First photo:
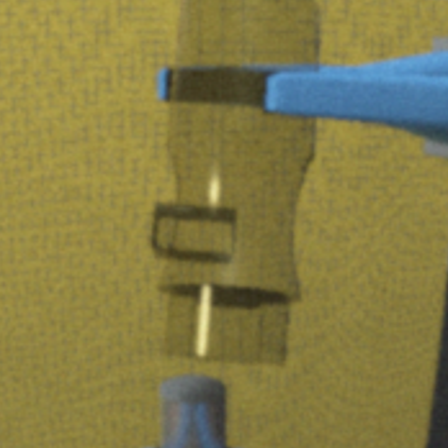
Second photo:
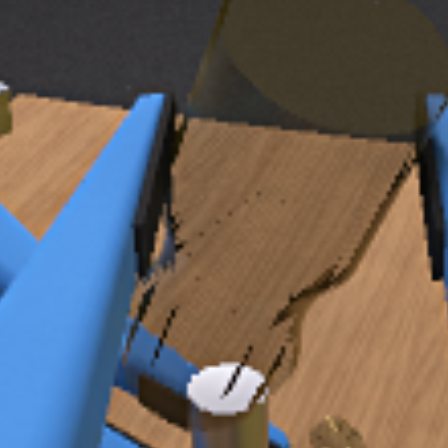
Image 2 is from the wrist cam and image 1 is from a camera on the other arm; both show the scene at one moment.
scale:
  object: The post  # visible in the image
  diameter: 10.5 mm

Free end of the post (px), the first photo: [193, 388]
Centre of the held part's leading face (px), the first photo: [223, 360]
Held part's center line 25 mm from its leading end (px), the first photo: [236, 199]
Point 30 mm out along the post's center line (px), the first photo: [191, 198]
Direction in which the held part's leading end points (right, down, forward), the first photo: [-0.08, 1.00, -0.05]
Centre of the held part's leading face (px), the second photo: [194, 369]
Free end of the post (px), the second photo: [227, 388]
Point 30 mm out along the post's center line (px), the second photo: [219, 191]
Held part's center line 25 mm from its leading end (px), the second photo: [245, 254]
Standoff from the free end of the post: 5.4 mm
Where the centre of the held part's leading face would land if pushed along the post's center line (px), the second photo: [196, 402]
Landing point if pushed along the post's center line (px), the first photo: [223, 392]

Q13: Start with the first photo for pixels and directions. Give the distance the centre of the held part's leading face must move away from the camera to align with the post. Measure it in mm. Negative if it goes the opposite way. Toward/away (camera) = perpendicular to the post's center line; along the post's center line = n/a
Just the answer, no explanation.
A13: 1.4

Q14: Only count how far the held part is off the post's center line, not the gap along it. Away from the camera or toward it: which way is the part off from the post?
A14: toward

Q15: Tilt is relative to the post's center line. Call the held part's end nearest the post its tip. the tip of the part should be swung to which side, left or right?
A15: right

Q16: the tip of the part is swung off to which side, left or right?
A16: left

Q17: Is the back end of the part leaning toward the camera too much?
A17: No

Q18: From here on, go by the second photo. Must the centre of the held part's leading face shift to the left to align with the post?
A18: No

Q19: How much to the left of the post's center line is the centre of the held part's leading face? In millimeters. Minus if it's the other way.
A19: 4.2
